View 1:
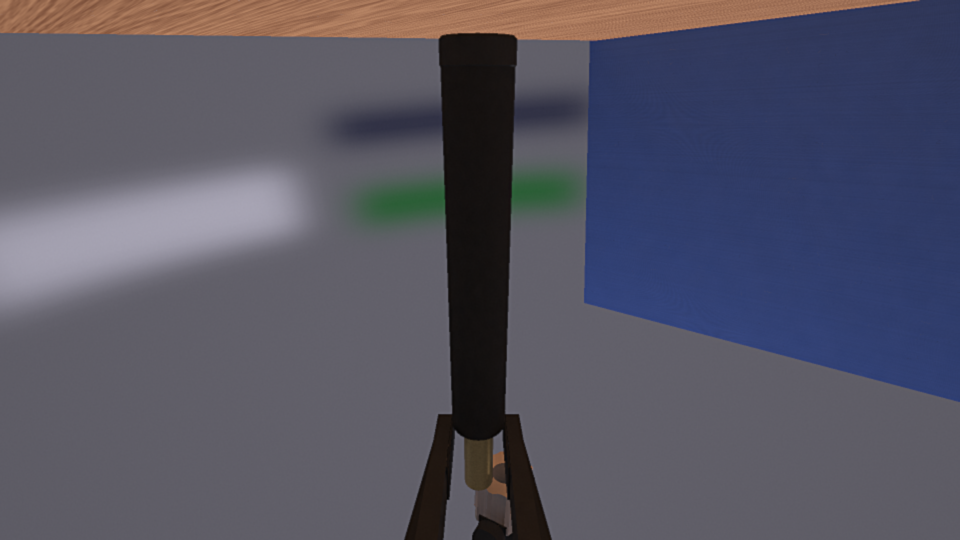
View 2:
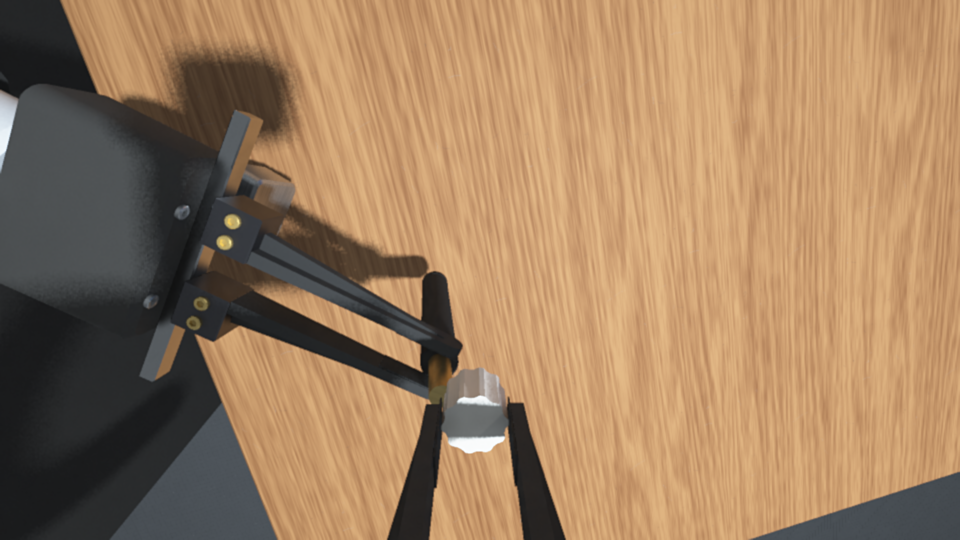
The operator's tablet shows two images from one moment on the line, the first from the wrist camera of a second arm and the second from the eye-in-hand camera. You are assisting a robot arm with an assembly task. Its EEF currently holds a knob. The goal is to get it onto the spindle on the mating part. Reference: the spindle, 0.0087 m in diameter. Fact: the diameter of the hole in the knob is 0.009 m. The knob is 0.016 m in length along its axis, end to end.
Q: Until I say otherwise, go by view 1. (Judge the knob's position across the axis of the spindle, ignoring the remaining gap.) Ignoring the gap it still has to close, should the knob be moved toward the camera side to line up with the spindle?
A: Yes
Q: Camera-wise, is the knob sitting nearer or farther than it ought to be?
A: farther
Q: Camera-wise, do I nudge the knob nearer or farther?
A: nearer
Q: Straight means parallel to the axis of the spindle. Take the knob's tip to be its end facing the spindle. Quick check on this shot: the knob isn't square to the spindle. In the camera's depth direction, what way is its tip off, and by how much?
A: Away from the camera, 5°
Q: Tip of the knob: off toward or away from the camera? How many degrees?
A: Away, 5°
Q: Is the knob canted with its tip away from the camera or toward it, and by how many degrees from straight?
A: Tip away from the camera, 5°
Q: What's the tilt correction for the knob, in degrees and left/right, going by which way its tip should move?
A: 2° left
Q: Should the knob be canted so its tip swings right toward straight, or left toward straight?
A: Left
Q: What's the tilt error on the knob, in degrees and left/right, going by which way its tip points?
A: 2° right
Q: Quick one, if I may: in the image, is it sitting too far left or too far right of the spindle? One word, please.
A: right
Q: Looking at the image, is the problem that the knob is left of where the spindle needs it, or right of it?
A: It's right of it.
